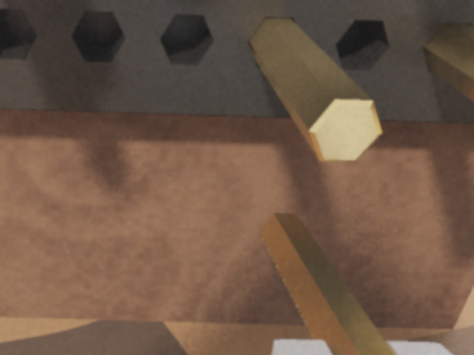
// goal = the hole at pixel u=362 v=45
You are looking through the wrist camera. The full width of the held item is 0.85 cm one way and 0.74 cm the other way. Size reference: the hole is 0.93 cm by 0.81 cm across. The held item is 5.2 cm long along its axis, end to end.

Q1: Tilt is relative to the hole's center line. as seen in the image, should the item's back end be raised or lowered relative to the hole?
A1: it should be lowered.
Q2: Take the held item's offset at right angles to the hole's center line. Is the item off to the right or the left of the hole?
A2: It's off to the left.
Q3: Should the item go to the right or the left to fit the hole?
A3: It should go to the right.
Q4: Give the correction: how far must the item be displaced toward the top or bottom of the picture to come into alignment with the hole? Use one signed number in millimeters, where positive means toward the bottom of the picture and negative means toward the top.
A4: -30.7 mm
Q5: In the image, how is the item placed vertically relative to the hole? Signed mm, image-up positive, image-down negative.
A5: -30.7 mm
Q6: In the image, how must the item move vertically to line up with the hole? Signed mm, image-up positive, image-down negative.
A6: +30.7 mm
